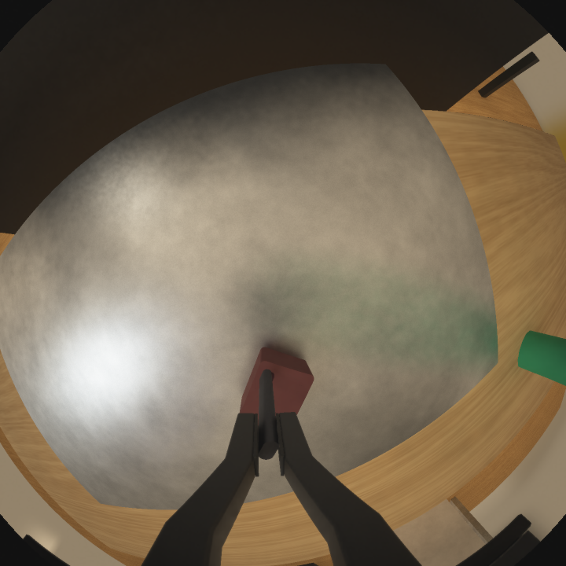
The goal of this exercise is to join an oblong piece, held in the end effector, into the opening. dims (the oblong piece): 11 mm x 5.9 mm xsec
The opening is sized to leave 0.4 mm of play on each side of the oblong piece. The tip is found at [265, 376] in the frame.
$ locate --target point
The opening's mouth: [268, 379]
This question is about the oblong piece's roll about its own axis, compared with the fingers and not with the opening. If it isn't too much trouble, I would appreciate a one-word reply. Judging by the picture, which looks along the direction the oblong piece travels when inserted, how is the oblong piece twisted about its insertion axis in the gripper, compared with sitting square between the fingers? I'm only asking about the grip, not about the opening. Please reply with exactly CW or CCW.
CW

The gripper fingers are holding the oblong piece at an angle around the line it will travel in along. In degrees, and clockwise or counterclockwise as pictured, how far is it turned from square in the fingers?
23 degrees, clockwise

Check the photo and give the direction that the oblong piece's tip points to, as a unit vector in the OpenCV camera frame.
[-0.08, -0.04, 1.00]

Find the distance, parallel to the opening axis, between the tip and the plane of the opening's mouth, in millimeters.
6.6 mm

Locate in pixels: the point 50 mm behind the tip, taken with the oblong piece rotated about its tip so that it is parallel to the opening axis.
[267, 424]

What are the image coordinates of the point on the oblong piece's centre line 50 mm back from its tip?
[267, 424]

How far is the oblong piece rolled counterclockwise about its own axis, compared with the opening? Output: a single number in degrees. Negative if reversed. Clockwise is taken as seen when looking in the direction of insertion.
-2

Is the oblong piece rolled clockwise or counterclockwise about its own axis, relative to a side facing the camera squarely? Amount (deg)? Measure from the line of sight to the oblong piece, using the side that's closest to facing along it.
Clockwise, 23 deg

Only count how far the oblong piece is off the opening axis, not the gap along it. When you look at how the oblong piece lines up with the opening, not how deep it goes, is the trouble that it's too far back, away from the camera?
No

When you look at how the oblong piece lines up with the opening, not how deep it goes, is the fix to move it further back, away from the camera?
Yes

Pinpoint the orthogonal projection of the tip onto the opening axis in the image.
[268, 383]

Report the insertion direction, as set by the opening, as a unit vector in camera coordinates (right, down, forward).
[-0.08, -0.04, 1.00]

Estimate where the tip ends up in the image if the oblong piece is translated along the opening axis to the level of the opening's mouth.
[265, 372]

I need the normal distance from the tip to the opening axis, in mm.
5.5 mm
